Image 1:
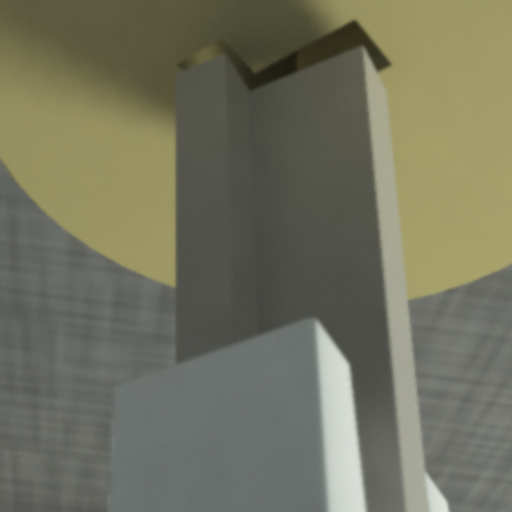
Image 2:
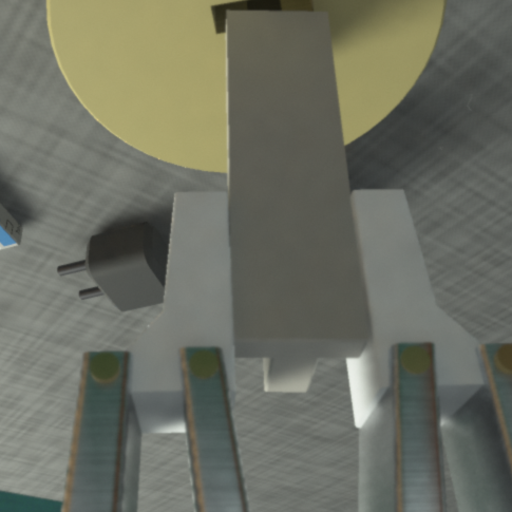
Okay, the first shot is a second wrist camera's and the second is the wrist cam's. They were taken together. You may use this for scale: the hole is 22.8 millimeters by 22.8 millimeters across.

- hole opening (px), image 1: (298,81)
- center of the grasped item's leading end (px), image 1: (292,98)
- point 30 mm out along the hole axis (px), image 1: (287,268)
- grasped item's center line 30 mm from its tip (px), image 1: (303,287)
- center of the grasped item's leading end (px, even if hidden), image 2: (272,49)
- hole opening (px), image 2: (266,39)
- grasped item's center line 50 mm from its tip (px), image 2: (283,225)
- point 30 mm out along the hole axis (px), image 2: (276,126)
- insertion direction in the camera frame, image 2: [-0.03, -0.81, 0.58]
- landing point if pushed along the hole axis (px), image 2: (271,39)
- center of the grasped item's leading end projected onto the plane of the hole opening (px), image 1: (294,75)
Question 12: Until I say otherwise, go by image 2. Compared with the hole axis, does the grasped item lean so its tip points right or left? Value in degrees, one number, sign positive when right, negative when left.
2.4
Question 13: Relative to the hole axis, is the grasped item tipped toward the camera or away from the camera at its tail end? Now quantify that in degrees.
away, 4.7°
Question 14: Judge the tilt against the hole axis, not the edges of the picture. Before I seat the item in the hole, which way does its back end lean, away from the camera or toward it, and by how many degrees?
Away from the camera, by 4.7 degrees.
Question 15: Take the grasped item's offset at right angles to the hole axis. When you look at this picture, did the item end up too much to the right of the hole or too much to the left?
right
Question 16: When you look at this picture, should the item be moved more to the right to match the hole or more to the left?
left
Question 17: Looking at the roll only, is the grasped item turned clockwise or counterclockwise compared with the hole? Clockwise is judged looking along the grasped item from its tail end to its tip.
clockwise
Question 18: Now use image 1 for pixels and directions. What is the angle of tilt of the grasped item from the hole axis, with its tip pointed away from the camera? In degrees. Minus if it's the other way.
0.9
